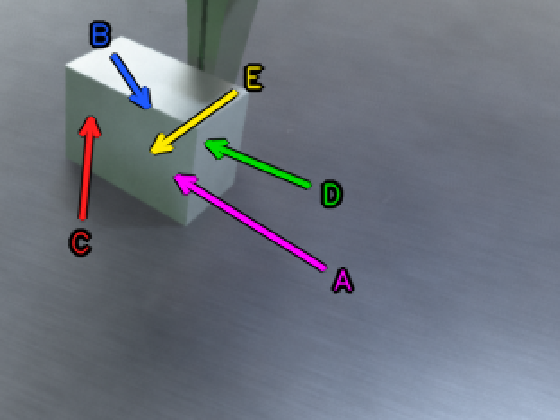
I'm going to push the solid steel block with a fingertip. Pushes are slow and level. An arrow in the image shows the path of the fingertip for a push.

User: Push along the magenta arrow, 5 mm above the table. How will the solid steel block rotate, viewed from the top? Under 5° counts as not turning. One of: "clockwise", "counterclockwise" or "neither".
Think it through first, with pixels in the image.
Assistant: The push goes from (323, 267) to (178, 178).
In the image, it goes mostly left.
The center of mass is at (151, 126). Projected to the push's height, it's at (148, 160).
The push's line passes through the center of mass.
Pushing left, through the center of mass, slides it with almost no turn.
Answer: neither
